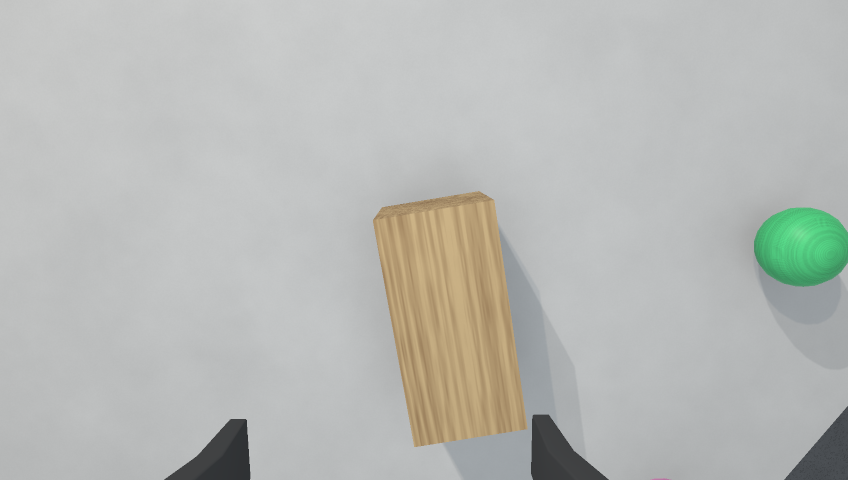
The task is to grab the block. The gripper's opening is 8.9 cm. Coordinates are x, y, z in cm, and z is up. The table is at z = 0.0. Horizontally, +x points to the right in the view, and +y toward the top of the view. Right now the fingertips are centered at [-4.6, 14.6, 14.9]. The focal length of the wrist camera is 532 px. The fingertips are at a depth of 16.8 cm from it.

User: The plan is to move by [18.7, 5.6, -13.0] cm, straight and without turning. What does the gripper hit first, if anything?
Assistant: The ball

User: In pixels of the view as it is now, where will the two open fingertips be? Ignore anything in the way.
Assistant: [665, 220] and [828, 218]

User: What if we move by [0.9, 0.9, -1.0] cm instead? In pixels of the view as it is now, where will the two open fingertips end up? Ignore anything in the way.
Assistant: [284, 409] and [554, 405]

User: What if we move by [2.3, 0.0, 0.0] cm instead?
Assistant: [321, 449] and [603, 444]

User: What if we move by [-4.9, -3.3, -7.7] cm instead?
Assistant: [199, 426] and [390, 423]

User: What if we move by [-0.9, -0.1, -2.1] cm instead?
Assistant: [242, 417] and [494, 414]

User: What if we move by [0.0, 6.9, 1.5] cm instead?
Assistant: [216, 239] and [550, 235]
